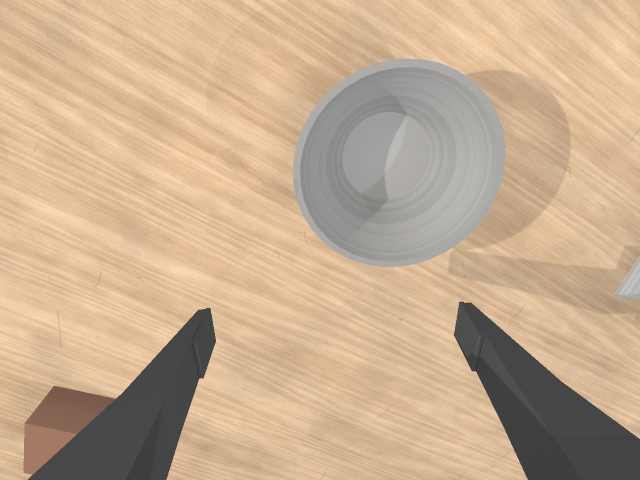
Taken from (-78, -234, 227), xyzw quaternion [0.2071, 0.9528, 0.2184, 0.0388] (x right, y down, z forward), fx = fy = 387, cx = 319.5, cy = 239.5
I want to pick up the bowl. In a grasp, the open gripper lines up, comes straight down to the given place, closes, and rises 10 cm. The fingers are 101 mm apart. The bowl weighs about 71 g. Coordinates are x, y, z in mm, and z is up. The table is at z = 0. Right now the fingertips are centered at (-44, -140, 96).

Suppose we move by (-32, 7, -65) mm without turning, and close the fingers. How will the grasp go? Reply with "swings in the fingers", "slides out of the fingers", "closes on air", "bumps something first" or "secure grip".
slides out of the fingers

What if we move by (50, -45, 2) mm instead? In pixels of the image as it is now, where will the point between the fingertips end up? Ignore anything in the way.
(170, 284)

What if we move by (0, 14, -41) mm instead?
(341, 292)

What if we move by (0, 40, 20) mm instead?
(376, 422)

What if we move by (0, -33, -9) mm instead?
(301, 248)
